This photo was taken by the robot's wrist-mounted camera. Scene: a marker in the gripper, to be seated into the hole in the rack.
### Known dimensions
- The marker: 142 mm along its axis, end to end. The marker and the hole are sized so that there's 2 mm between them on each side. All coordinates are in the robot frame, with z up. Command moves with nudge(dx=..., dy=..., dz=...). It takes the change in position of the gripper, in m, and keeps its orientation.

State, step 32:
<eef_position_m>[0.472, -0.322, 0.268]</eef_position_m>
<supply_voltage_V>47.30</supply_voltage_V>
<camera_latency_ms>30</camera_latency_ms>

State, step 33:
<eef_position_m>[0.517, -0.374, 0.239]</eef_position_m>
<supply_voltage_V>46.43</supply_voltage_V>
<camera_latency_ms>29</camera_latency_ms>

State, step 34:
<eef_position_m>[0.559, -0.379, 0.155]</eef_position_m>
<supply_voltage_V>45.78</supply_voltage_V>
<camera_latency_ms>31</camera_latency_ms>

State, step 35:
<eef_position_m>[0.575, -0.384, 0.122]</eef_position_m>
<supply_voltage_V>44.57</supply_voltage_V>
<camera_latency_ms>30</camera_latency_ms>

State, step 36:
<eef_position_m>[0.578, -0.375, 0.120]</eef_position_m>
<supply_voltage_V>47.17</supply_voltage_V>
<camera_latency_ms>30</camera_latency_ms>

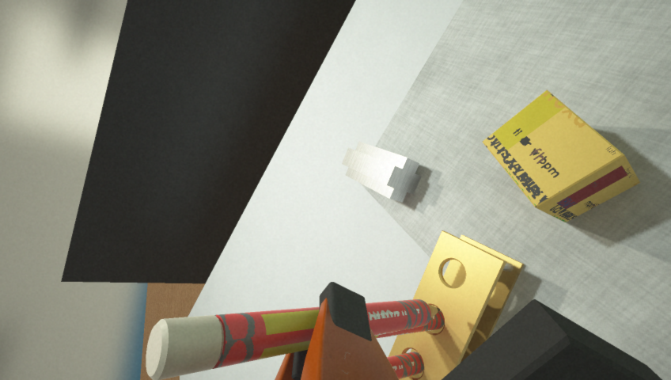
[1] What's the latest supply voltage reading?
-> 47.17 V
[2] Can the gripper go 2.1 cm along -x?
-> nudge(dx=-0.021, dy=0.000, dz=0.000)
